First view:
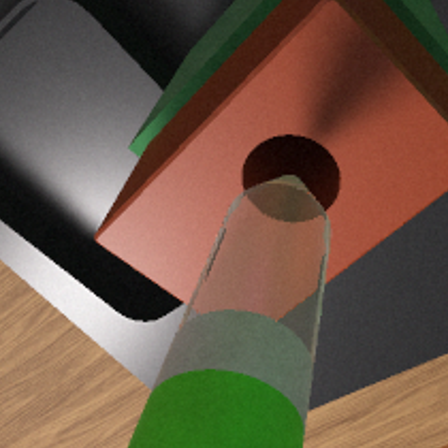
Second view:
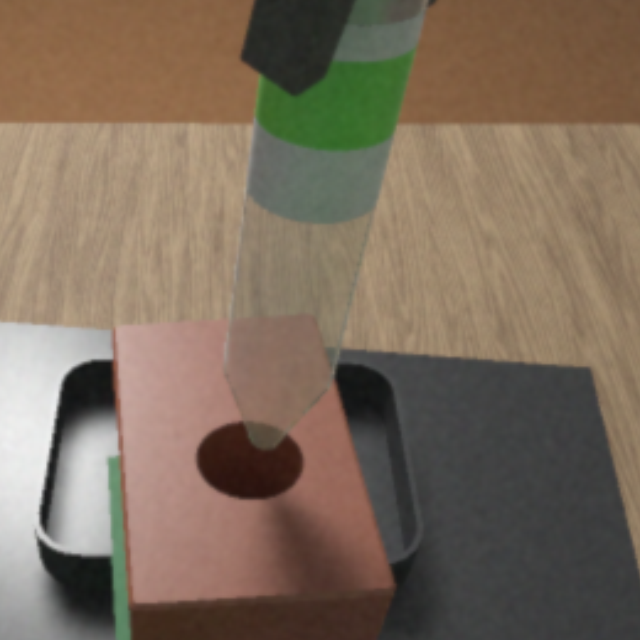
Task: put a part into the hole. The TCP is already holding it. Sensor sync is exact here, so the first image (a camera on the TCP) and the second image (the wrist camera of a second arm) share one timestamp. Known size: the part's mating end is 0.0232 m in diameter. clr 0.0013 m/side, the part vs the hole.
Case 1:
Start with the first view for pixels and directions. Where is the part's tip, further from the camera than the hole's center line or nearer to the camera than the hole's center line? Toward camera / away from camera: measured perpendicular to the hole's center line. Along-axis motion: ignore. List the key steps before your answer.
The first view: tip at (290, 185), hole at (291, 180)
The second view: tip at (264, 440), hole at (249, 459)
Let g be the gap along the axis, d the offset away from the first view's camera, and s the offset to the right in the first view
s ≈ 0.0 mm
In the first view it looks 1.1 mm out along the axis: 0.48 g + 0.88 d = 1.1
In the second view it looks 2.9 mm across the axis (right is positive): -0.76 d - 0.65 s = 2.9
Solving: g = 9.3 mm, d = -3.8 mm
So: Nearer
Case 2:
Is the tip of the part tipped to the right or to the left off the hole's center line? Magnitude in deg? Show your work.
Tip at (290, 185)
50 mm back along its center line: (254, 318)
If it were straight, that would be at (272, 322)
The difference has a component of 18.6 px to the left
At about 5.65 px/mm, that's 18.6 / 5.65 = 3.3 mm
Its back end leans asin(3.3 / 50) = 4° that way, so its tip points to the right
So: Right, 4°
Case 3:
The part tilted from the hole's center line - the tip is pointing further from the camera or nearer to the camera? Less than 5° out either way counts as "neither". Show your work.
If it were straight, the part would be seen about 29° from end-on
It's seen about 29° from end-on
Its back end leans 29 - 29 = 0°
So: neither
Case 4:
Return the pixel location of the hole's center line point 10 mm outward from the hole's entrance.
(288, 200)
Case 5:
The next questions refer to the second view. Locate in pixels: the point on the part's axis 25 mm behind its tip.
(280, 354)
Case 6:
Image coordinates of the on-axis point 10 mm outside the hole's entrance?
(252, 429)
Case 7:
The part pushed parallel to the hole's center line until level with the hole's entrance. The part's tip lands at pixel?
(261, 467)
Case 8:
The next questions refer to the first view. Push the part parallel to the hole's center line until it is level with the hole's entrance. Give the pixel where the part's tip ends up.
(292, 167)
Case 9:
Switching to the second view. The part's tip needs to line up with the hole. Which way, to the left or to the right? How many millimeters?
Left, 2.9 mm
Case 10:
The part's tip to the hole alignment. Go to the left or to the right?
Left
